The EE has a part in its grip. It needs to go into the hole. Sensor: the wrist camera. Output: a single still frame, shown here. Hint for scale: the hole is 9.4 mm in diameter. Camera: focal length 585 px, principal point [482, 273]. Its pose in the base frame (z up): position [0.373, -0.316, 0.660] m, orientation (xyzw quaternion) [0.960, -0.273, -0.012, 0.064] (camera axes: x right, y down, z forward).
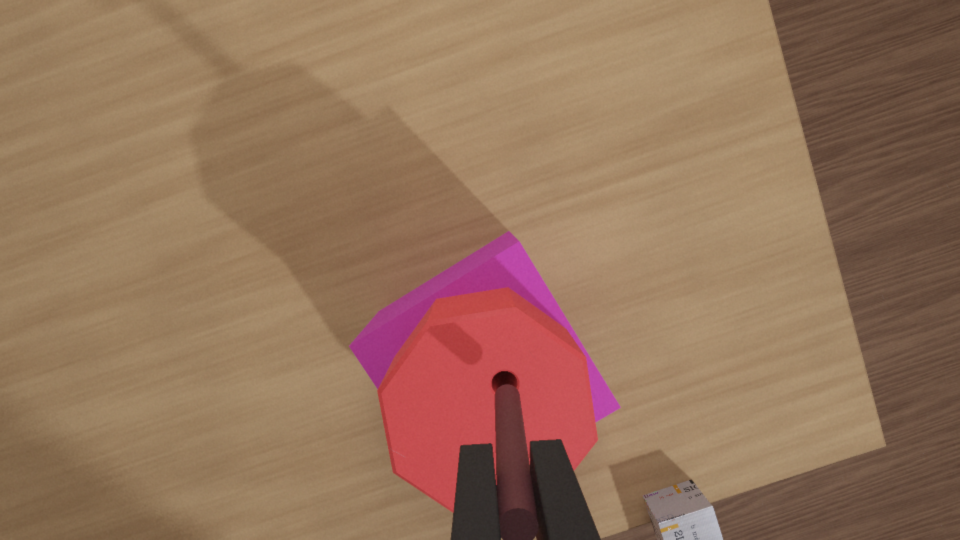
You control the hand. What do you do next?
It's lined up and straight, so slide it straight in.

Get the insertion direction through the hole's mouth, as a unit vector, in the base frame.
[0.00, 0.00, -1.00]

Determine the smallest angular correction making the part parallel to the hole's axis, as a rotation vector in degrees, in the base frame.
[-1, 2, 0]

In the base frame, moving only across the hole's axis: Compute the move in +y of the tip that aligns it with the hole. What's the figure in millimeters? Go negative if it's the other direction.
+0.1

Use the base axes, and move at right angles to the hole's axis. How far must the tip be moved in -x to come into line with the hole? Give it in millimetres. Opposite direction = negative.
+0.2

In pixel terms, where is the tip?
[507, 396]

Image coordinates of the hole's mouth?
[504, 384]

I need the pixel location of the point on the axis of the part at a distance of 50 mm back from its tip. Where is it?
[513, 469]

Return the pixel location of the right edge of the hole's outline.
[517, 382]

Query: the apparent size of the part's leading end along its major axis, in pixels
25 px

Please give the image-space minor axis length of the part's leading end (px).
24 px

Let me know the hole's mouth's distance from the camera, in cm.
21.2 cm

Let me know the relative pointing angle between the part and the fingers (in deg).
8°

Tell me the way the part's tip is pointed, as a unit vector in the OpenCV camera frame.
[0.01, -0.15, 0.99]

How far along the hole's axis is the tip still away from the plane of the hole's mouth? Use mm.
13.3 mm
